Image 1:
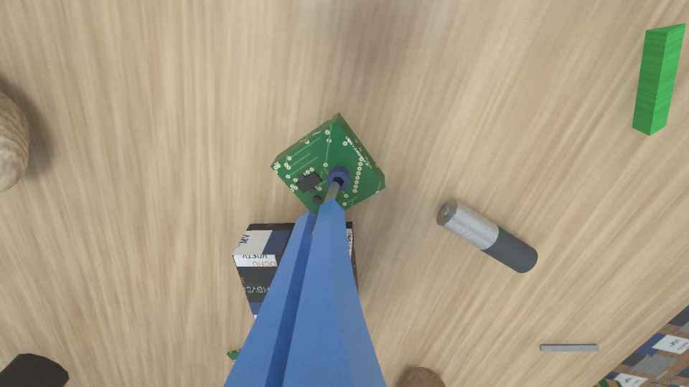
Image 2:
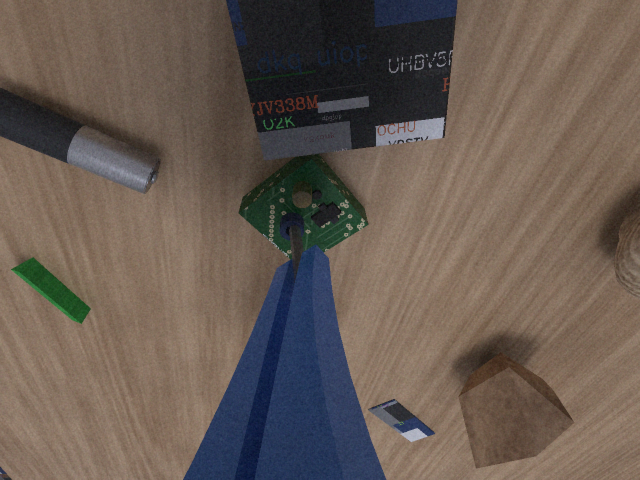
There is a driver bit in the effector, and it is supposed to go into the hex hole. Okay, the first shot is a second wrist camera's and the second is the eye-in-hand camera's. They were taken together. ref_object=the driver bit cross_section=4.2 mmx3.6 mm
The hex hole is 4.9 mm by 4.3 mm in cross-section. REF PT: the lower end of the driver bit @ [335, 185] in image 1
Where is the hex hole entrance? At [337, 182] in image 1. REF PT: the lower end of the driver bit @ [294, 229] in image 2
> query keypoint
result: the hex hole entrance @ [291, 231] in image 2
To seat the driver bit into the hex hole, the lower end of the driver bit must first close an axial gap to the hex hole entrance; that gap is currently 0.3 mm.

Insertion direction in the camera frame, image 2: [-0.05, -0.61, 0.79]
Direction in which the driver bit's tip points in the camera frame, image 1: [0.18, -0.57, 0.80]
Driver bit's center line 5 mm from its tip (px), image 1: [332, 191]
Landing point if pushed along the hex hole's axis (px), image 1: [335, 184]
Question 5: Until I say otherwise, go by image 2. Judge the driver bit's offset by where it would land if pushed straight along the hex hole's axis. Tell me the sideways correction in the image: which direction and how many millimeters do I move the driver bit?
Left, 1 mm
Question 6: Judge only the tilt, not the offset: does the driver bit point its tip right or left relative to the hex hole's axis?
Left
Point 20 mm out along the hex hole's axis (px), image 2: [290, 267]
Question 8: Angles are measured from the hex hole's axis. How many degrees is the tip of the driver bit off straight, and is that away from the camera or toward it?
5°, away from the camera
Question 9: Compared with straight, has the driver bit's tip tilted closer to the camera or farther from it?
Farther from the camera.
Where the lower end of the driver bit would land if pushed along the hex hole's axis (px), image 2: [294, 228]
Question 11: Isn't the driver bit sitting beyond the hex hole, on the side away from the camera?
No
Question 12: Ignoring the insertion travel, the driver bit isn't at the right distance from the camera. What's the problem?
It's too close to the camera.
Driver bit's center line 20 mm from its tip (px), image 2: [298, 260]
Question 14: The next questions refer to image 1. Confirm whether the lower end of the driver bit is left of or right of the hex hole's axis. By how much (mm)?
Left, 1 mm
